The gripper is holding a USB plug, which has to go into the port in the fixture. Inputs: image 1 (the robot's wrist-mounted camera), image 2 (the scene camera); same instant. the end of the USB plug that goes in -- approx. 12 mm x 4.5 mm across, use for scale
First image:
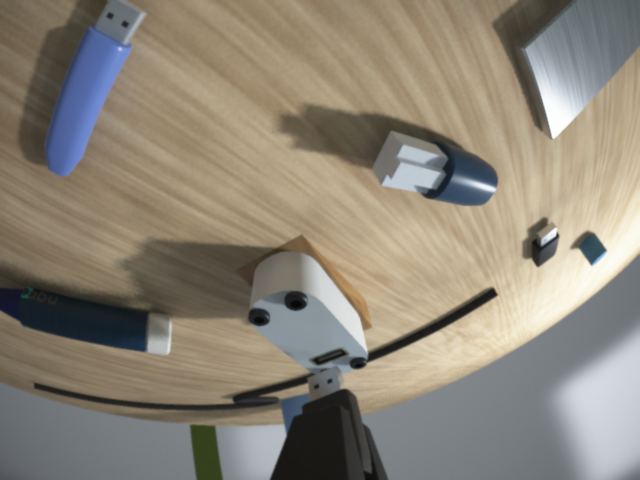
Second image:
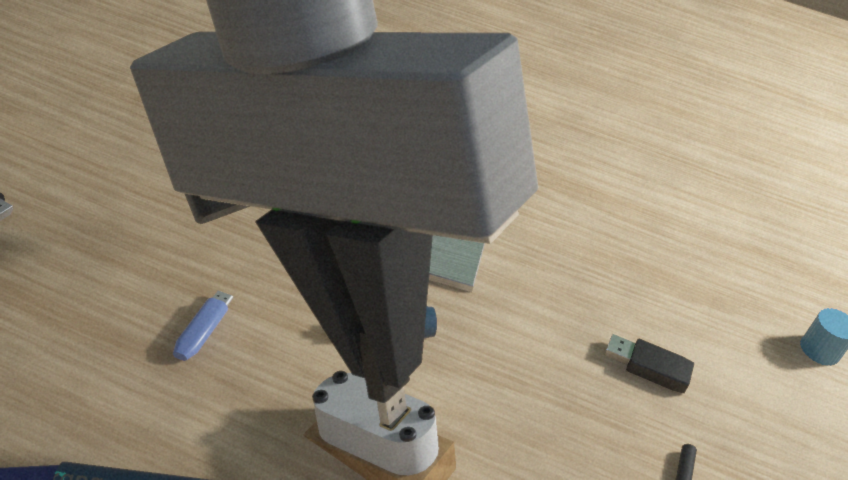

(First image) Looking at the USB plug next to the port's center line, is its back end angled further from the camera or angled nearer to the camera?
Nearer

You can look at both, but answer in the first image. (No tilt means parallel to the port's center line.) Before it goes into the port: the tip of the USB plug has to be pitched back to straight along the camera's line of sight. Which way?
Toward the lens

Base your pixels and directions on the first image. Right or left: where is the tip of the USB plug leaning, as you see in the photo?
left

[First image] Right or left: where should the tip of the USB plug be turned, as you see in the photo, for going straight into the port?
right

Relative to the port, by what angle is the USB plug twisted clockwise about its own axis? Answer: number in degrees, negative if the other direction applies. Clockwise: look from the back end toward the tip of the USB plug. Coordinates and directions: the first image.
-0.1

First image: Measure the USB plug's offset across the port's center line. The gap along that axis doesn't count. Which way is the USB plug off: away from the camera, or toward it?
away

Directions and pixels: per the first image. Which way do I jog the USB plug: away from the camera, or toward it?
toward

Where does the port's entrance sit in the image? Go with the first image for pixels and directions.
(329, 357)

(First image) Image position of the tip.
(324, 374)

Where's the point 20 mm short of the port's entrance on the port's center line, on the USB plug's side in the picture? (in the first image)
(335, 407)

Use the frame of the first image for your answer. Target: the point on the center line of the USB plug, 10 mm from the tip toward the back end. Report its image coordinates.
(328, 396)

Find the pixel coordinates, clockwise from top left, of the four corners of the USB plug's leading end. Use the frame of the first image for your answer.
(307, 377), (336, 364), (341, 370), (313, 383)

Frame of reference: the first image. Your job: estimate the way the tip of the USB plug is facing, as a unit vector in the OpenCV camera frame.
[-0.10, -0.43, 0.90]

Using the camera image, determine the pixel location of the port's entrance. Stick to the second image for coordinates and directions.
(395, 417)

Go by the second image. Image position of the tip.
(393, 415)

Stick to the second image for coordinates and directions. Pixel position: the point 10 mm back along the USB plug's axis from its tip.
(390, 393)

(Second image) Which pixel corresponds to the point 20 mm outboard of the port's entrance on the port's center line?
(390, 378)

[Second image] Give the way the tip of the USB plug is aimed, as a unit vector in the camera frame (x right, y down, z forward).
[0.12, 0.90, 0.41]

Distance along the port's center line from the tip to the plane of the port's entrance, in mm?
5 mm

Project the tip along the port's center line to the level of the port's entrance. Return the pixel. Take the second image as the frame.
(394, 425)

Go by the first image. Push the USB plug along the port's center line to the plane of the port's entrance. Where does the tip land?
(323, 362)
